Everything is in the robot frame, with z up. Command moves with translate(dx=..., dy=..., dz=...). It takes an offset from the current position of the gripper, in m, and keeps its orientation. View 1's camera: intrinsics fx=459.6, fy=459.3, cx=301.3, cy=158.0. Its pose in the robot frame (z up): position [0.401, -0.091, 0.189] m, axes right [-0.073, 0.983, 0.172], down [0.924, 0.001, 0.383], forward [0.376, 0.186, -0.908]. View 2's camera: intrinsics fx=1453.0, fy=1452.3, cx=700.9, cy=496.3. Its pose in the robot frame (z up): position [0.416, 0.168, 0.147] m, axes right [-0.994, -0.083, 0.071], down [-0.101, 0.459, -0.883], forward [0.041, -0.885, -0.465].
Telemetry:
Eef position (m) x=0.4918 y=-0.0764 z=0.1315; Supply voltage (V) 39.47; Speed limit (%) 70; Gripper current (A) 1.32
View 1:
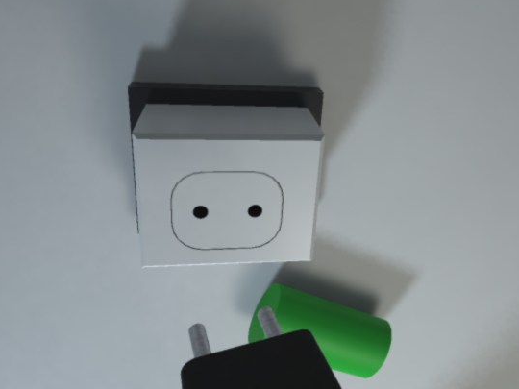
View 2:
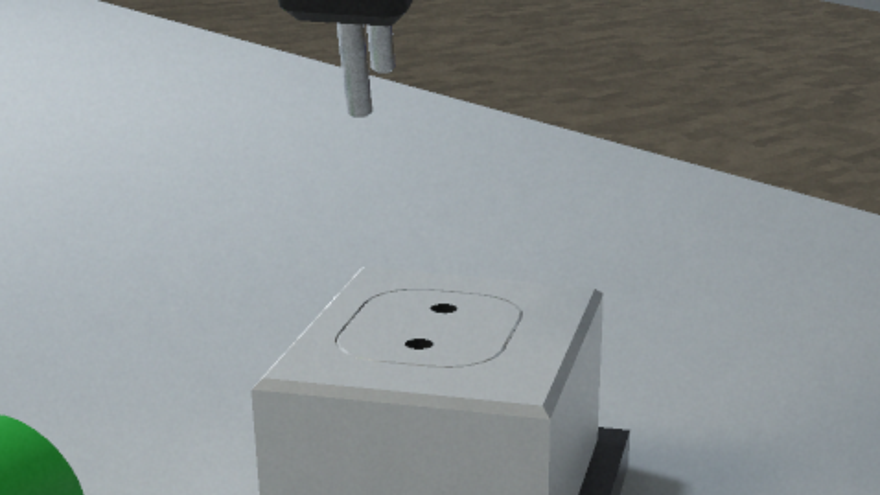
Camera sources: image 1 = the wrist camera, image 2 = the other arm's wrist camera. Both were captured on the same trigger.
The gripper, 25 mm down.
translate(dx=0.0000, dy=0.0000, dz=-0.0250)
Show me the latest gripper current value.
1.32 A
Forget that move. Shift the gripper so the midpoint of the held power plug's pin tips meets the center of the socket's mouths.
translate(dx=-0.0101, dy=0.0002, dz=-0.0431)
